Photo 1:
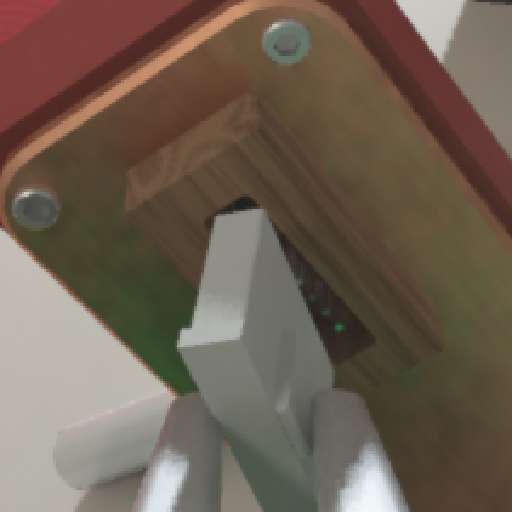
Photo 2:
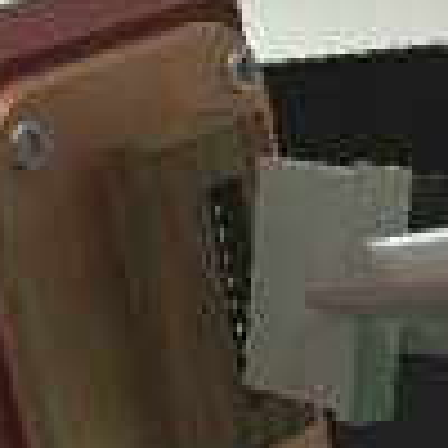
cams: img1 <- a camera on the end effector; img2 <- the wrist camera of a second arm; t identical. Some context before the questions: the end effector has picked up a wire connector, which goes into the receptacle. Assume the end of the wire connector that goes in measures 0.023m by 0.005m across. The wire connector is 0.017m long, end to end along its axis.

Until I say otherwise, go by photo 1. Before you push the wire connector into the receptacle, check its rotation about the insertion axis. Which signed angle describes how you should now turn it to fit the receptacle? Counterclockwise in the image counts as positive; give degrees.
+17.2°
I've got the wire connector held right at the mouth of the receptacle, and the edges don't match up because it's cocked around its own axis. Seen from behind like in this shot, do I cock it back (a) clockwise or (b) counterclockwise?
b
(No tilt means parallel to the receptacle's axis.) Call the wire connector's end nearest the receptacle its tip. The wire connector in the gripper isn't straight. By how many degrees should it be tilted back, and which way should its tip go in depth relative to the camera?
6.2°, tip away from the camera
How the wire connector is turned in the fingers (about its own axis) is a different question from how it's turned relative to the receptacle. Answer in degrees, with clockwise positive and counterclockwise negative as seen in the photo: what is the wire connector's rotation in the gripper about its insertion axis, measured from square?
-17.7°
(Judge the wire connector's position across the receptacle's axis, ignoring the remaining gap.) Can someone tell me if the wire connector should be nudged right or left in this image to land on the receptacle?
It should be nudged right.
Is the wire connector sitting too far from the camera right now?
No
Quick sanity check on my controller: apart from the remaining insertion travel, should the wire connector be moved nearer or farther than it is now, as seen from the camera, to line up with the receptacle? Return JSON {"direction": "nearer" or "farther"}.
{"direction": "farther"}
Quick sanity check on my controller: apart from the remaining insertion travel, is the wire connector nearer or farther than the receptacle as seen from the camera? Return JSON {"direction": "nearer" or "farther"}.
{"direction": "nearer"}
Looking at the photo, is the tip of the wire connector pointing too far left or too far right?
It's pointing too far right.
